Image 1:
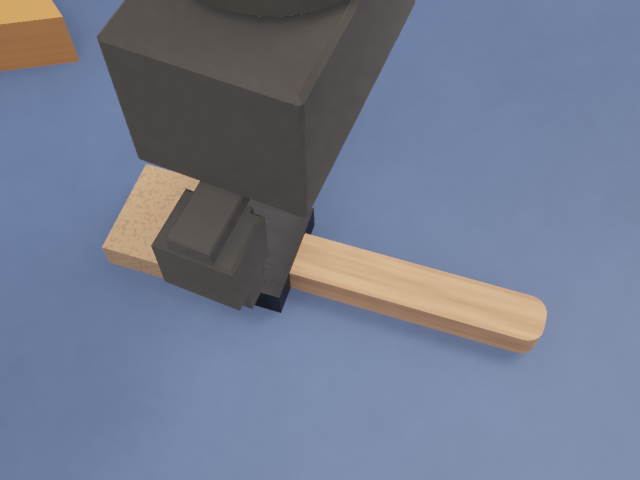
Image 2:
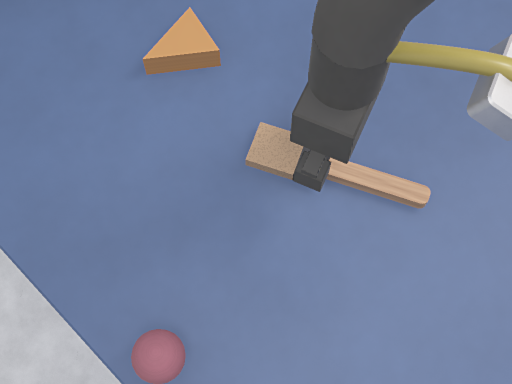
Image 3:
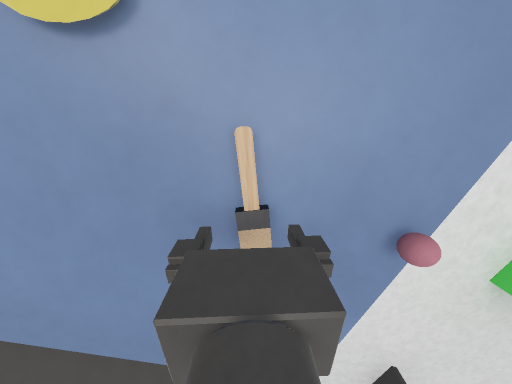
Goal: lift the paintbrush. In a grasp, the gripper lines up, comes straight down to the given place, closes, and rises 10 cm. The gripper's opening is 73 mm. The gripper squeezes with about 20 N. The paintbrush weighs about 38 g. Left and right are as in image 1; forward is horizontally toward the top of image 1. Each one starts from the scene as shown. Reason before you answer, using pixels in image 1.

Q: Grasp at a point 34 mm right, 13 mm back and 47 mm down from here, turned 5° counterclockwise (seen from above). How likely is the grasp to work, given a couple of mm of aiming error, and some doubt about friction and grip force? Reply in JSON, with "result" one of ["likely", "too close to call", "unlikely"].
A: Open fingertips: (359, 370) and (412, 204)
Their height above the table: 7 mm
Way in: clear.
The fingers overlap it by 5 mm from their tips.
Width at the pads: 17 mm
Once gripped, the pads press on it head-on.
Weight: about 38 g
Center of mass: (292, 258), 37 mm horizontally from the middle of where it's gripped
The pads can hold that.
Answer: {"result": "likely"}

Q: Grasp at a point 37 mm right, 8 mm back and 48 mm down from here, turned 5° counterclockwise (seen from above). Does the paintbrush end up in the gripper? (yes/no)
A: Open fingertips: (367, 358) and (419, 195)
Their height above the table: 7 mm
Way in: clear.
The fingers overlap it by 5 mm from their tips.
Width at the pads: 18 mm
Once gripped, the pads press on it head-on.
Weight: about 38 g
Center of mass: (292, 258), 39 mm horizontally from the middle of where it's gripped
The pads can hold that.
Answer: yes

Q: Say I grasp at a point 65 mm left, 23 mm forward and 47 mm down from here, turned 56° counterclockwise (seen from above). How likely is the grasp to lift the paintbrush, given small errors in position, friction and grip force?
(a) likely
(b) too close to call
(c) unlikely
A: Open fingertips: (95, 141) and (177, 270)
Their height above the table: 7 mm
Way in: a finger hits the paintbrush at (193, 255).
Answer: c
